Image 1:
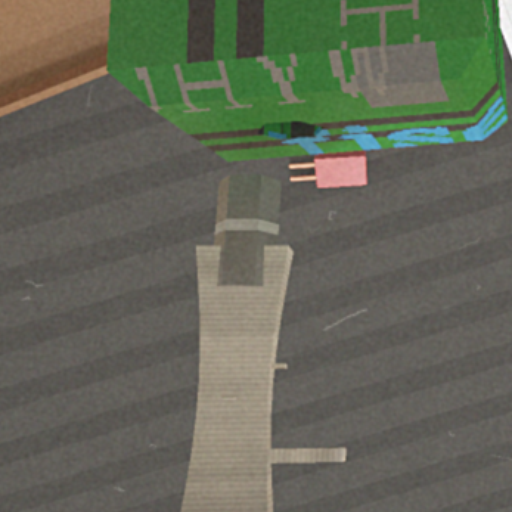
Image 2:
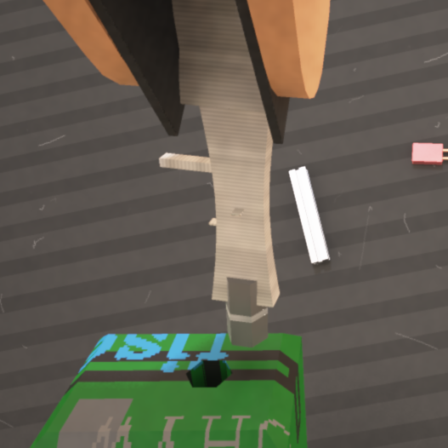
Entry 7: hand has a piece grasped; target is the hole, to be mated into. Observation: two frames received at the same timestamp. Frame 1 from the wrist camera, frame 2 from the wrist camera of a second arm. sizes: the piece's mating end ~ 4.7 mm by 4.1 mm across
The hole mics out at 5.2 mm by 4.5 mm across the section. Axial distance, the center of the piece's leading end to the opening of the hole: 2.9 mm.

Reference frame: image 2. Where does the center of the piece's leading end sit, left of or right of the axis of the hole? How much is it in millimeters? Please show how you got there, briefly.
Tip at (247, 335), hole at (209, 373)
Gap along the axis ≈ 2.9 mm
Pushed straight in, it lands at (249, 356)
Its miss has a component of 42.5 px right
Scale that way ≈ 9.13 px/mm
Offset = 42.5 / 9.13 = 4.7 mm
Answer: Right, 4.7 mm
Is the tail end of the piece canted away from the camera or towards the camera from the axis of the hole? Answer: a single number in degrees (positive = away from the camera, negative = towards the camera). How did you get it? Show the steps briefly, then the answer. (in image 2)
If it were straight, the piece would be seen about 54° from end-on
It's seen about 52° from end-on
Its tail end leans 54 - 52 = 2° towards the camera, so its tip points away from the camera
Answer: -2
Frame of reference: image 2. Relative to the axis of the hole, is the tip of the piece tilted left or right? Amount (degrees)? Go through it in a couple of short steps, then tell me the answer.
Tip at (247, 335)
30 mm back along its center line: (237, 67)
If it were straight, that would be at (220, 65)
The difference has a component of 16.3 px right
At about 11.32 px/mm, that's 16.3 / 11.32 = 1.4 mm
Its tail end leans asin(1.4 / 30) = 3° that way, so its tip points left
Answer: Left, 3°
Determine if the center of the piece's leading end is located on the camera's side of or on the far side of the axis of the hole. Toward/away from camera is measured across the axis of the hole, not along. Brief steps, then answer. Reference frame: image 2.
Image 2: tip at (247, 335), hole at (209, 373)
Image 1: tip at (250, 180), hole at (290, 130)
Let g be the gap along the axis, d the offset away from image 2's camera, and s the offset to the right in image 2
s ≈ 4.6 mm
In image 2 it looks 3.2 mm out along the axis: 0.78 g + 0.63 d - 0.03 s = 3.2
In image 1 it looks 3.9 mm out along the axis: 0.96 g + 0.24 d + 0.15 s = 3.9
Solving: g = 2.9 mm, d = 1.7 mm
Answer: Far side
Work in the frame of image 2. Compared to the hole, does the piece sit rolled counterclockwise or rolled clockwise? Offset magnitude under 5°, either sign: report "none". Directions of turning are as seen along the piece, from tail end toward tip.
Clockwise
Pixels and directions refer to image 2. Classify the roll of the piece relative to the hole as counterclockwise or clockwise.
Clockwise
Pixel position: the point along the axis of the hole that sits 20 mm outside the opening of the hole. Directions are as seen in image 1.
(291, 405)
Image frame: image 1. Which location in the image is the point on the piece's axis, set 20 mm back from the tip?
(231, 452)
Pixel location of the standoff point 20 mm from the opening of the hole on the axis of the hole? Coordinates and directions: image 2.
(185, 208)
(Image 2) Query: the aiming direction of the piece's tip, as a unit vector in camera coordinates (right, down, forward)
[-0.06, 0.89, 0.45]
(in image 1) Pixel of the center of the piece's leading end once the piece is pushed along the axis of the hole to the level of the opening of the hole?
(250, 144)
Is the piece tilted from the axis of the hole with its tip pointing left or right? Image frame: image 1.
Right
